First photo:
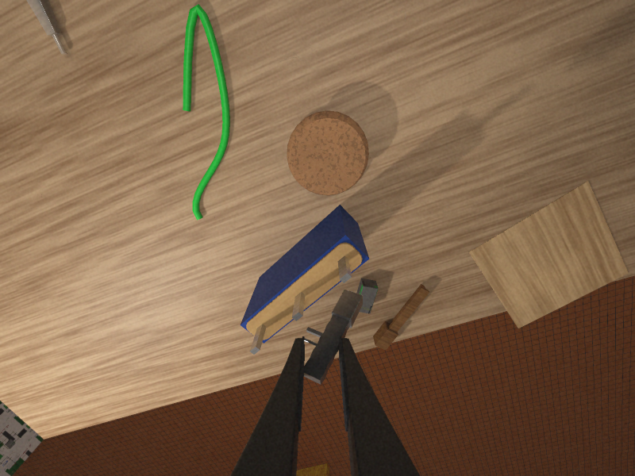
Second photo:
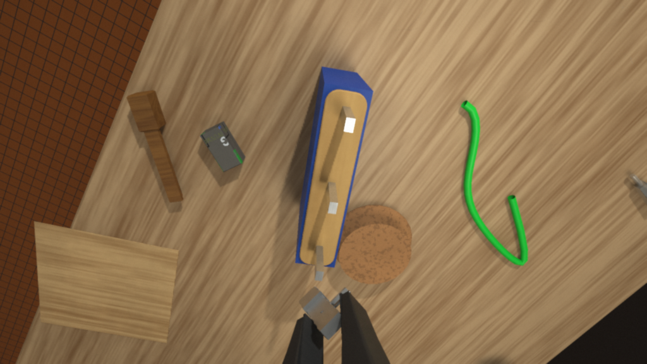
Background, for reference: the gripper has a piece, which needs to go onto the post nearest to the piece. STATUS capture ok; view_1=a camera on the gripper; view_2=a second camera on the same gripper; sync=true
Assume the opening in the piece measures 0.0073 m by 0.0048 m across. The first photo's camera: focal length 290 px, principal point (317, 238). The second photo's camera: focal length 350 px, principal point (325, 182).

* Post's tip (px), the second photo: (319, 276)
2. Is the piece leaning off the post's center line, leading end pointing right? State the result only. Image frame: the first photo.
Yes
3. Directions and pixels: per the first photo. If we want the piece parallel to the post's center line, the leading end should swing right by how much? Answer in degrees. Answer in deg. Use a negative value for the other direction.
-29.7
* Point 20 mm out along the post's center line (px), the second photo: (319, 301)
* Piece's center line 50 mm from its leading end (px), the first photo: (314, 373)
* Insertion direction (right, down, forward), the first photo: [0.02, -0.38, 0.92]
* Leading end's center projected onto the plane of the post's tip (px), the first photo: (350, 280)
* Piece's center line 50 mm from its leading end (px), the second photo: (332, 324)
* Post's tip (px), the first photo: (345, 278)
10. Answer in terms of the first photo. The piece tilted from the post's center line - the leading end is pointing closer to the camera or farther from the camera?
Closer
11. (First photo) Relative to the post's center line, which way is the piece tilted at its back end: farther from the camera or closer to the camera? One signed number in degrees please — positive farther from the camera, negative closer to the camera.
16.2
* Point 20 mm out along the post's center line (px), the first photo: (347, 295)
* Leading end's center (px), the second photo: (312, 299)
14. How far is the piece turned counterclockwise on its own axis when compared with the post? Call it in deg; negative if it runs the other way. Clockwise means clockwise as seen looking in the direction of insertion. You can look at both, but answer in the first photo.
-42.1
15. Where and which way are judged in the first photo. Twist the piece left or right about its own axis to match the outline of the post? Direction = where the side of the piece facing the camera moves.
Left
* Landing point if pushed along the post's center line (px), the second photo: (312, 277)
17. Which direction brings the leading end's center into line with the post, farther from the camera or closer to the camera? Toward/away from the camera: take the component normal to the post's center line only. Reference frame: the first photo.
Closer
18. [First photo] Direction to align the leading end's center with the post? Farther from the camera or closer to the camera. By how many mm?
Closer, 2 mm
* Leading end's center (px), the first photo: (353, 296)
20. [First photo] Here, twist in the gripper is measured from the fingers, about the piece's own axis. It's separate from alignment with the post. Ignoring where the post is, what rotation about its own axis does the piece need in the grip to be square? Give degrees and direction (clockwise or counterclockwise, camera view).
7.4° clockwise
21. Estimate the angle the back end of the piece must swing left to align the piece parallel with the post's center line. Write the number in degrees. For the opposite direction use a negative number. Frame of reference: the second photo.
9.5
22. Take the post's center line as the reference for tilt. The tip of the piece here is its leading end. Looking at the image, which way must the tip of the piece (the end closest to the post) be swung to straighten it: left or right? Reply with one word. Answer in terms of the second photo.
right
